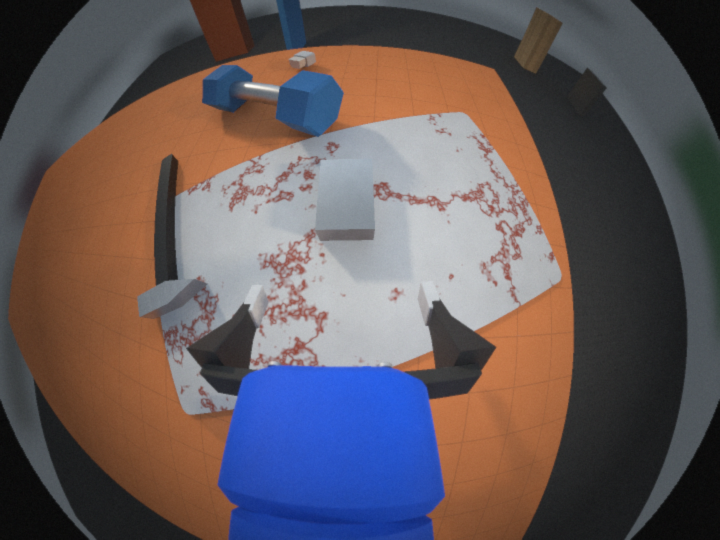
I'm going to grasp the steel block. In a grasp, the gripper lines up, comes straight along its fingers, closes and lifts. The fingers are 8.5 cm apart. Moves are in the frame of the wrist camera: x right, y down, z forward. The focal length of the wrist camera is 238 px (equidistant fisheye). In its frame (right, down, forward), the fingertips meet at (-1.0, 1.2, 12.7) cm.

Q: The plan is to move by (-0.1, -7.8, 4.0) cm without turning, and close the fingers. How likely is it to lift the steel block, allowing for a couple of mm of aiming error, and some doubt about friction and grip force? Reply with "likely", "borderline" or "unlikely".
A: borderline
